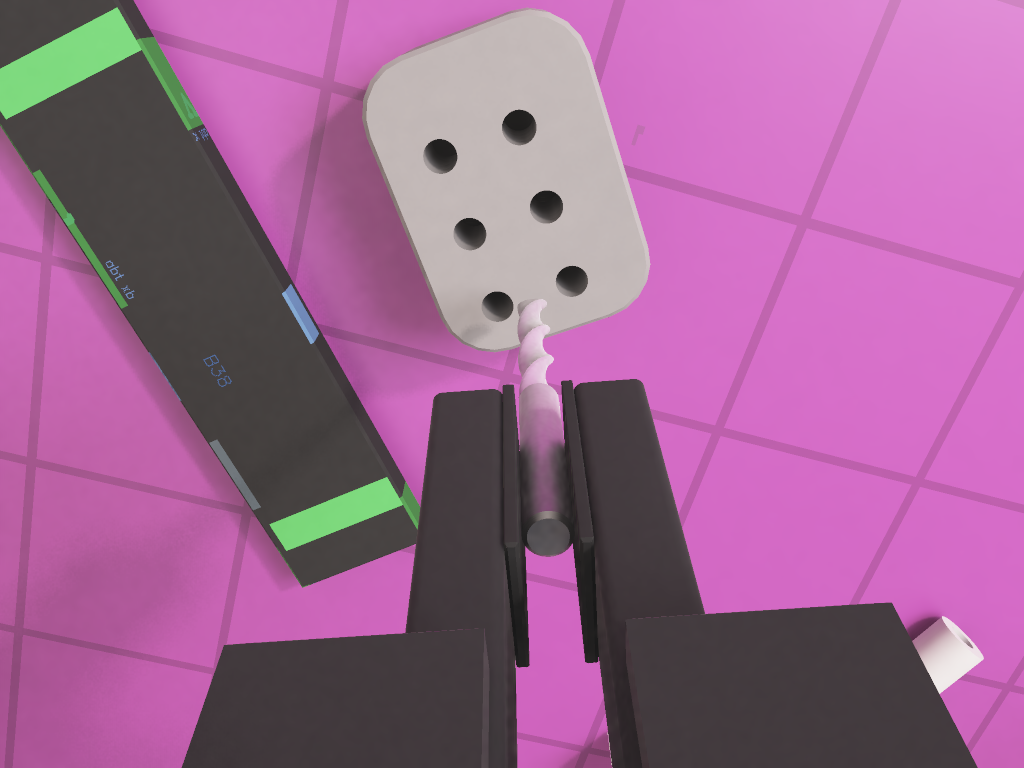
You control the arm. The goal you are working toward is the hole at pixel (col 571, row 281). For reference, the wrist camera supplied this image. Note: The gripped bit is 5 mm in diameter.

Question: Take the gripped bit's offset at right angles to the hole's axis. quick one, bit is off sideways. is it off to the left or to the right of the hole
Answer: to the left
